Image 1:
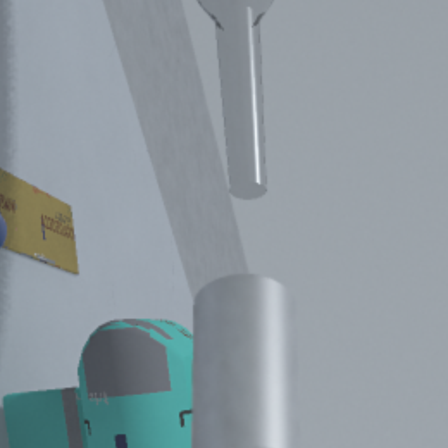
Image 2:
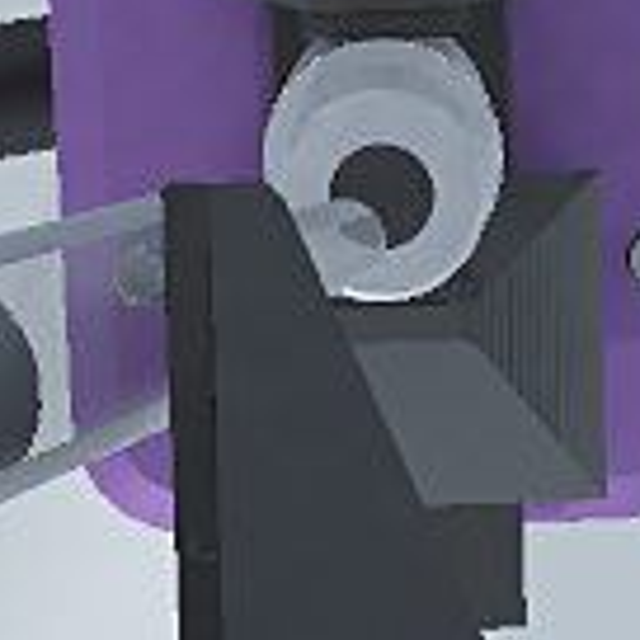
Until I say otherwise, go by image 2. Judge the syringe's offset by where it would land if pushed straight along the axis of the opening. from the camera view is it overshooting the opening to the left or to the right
to the left
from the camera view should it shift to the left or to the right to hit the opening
to the right
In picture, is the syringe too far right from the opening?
No
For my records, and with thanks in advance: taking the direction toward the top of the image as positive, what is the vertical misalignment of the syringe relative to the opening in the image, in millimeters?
-0.8 mm
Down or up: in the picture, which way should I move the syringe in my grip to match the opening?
up
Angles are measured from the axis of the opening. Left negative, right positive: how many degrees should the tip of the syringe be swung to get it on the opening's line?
-16°
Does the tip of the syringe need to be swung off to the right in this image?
No.
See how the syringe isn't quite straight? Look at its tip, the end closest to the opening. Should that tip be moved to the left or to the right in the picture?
Left
